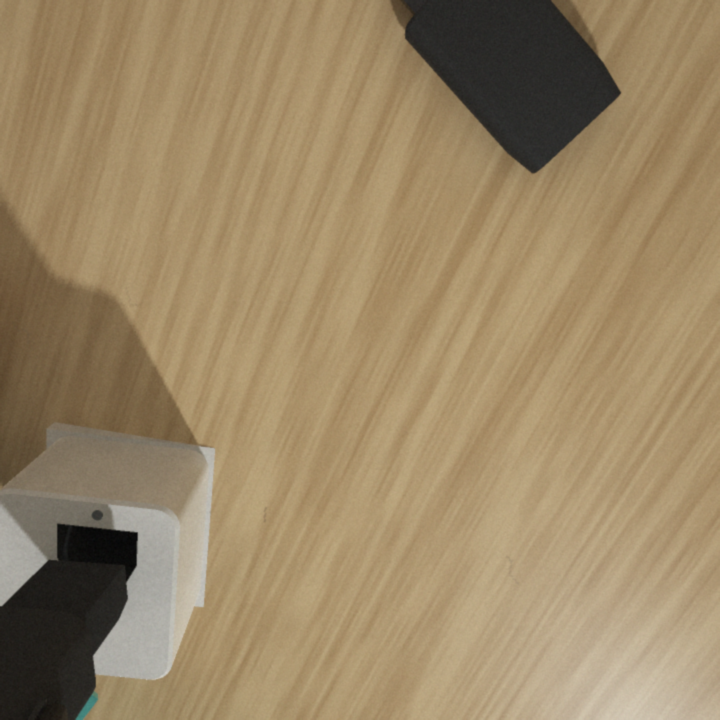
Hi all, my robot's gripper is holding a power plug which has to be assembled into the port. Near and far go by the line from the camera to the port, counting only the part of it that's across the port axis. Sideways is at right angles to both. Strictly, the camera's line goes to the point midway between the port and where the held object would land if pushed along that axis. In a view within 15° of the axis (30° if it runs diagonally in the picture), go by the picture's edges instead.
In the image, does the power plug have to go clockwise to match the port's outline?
Yes.
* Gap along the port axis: 0.5 cm
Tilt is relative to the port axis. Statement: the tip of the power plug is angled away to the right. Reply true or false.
true
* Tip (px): [90, 589]
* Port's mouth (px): [97, 556]
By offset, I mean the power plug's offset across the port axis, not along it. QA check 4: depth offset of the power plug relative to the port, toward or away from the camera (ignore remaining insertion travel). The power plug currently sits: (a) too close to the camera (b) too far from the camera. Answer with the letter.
b
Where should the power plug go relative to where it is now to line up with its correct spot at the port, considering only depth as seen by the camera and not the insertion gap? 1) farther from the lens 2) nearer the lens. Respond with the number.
2
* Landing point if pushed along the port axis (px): [100, 573]
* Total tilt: 6 degrees
